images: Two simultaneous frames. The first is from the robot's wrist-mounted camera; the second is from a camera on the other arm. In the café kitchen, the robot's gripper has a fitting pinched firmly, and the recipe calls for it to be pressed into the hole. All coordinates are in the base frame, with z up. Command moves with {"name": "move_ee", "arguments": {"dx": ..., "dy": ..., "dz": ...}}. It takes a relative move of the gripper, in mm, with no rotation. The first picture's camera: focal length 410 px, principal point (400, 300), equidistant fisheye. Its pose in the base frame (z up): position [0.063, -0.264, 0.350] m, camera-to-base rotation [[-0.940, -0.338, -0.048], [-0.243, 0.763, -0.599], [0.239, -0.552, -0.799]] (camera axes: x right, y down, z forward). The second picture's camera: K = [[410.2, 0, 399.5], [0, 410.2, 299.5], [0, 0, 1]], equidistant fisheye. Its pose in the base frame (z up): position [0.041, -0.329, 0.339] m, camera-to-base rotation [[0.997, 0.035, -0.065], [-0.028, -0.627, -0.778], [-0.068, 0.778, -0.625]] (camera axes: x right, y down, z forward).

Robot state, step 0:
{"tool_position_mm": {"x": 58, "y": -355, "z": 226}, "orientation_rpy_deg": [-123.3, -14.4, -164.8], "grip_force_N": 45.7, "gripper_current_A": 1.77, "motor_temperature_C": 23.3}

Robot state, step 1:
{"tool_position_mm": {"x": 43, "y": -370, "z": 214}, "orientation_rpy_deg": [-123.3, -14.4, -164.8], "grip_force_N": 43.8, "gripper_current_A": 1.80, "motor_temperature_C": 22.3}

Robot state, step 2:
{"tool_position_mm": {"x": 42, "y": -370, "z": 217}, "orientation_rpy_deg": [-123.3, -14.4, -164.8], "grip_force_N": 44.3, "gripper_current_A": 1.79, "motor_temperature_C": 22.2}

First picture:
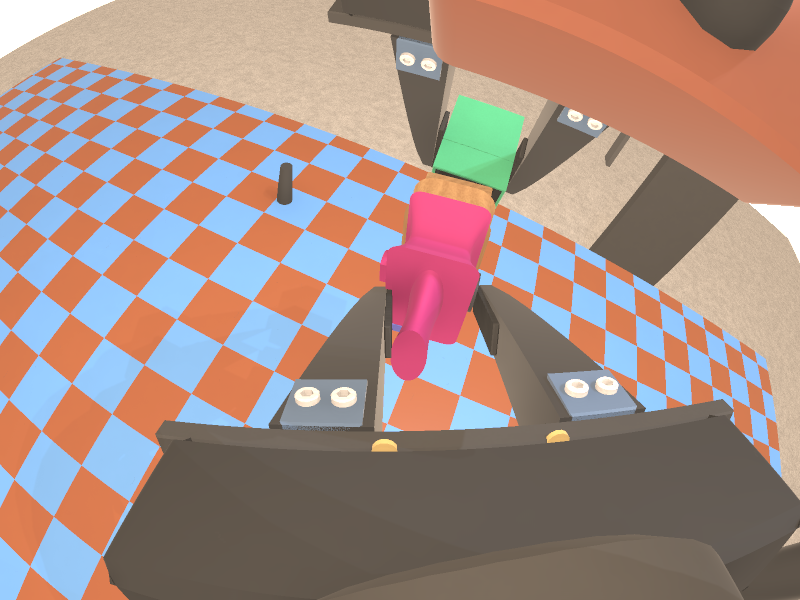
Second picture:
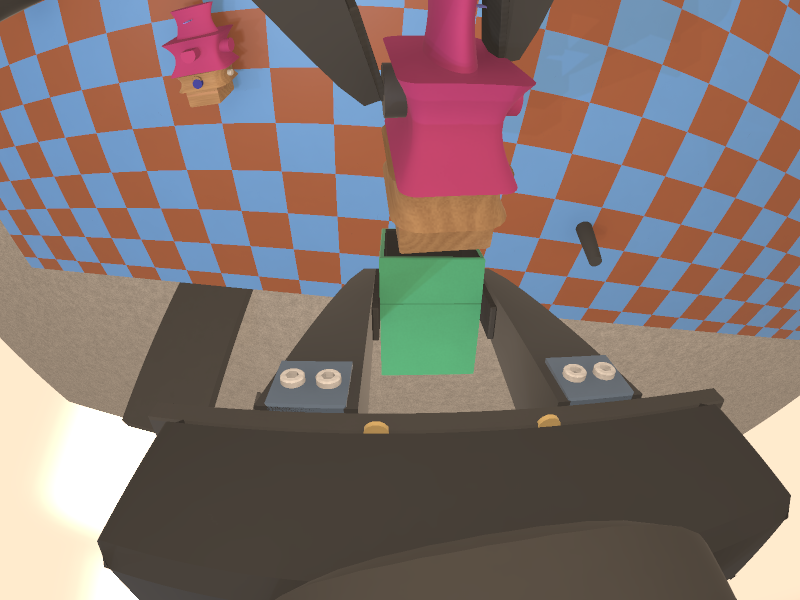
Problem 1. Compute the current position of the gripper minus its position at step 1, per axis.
{"x": -1, "y": 0, "z": 3}
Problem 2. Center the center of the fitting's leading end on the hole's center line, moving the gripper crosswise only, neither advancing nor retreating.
{"name": "move_ee", "arguments": {"dx": -3, "dy": -2, "dz": -5}}
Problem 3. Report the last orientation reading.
[-123.3, -14.4, -164.8]
